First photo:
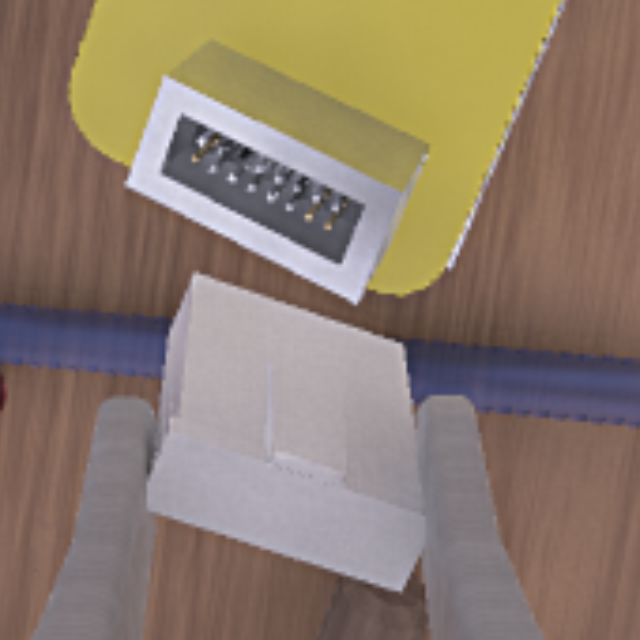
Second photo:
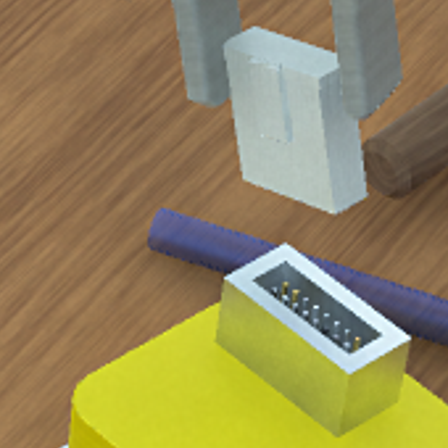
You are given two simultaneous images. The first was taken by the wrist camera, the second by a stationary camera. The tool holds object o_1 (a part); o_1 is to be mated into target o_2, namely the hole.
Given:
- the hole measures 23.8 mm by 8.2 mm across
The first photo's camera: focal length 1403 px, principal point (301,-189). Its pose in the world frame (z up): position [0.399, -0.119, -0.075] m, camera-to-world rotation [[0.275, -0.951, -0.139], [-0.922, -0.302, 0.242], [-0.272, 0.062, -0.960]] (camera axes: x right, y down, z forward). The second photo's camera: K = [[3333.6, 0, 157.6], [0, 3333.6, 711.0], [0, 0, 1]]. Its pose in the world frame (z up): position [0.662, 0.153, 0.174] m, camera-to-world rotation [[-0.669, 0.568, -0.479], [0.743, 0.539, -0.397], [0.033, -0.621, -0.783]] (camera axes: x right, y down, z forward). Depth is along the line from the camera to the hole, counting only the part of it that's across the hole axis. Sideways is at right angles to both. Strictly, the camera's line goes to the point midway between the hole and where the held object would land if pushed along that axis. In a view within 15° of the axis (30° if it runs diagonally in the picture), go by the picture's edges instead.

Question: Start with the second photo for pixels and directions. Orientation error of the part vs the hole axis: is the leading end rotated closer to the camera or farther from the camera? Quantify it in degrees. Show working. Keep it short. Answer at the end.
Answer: If it were straight, the part would be seen about 51° from end-on
It's seen about 63° from end-on
Its rear end leans 63 - 51 = 12° farther from the camera, so its leading end points closer to the camera
=> closer, 12°

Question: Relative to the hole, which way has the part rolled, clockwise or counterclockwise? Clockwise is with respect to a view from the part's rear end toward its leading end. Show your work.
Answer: Across its leading end, its midline runs from (288,198) to (320,180)
Matched to the hole, that would run from (289,198) to (320,180)
So it's rolled about 2° clockwise
=> clockwise

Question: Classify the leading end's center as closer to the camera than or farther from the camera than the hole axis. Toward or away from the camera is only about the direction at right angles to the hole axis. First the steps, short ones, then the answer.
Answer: The second photo: leading end at (304,189), hole at (317,307)
The first photo: leading end at (286,337), hole at (259,188)
Let g be the gap along the axis, d the offset away from the second photo's camera, and s the offset to the right in the second photo
s ≈ -5.4 mm
In the second photo it looks 19.1 mm out along the axis: 0.76 g + 0.65 d = 19.1
In the first photo it looks 11.8 mm across the axis (right is positive): 0.83 d - 0.56 s = 11.8
Solving: g = 16.1 mm, d = 10.6 mm
=> farther

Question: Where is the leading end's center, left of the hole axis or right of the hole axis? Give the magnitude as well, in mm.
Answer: left, 5.4 mm

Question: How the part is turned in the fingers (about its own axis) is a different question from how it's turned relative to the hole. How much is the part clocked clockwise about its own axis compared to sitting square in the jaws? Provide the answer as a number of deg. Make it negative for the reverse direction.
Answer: 22

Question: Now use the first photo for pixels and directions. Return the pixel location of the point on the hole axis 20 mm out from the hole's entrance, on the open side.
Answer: (195,266)

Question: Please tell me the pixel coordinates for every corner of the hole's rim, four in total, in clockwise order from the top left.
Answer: (180,113), (365,205), (340,266), (158,173)

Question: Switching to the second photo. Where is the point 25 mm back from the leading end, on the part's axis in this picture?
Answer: (286,53)

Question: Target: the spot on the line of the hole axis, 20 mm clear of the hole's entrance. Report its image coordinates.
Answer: (332,216)

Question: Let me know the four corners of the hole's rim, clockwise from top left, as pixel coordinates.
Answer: (251,279), (285,260), (383,335), (349,355)

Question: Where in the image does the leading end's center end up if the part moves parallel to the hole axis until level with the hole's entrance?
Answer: (292,262)

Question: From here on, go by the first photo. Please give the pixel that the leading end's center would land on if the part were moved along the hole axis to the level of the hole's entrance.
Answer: (330,267)

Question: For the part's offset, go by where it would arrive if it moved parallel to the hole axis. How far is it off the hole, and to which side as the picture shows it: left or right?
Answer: 11.7 mm to the right

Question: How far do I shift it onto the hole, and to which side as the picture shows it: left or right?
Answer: 11.7 mm to the left
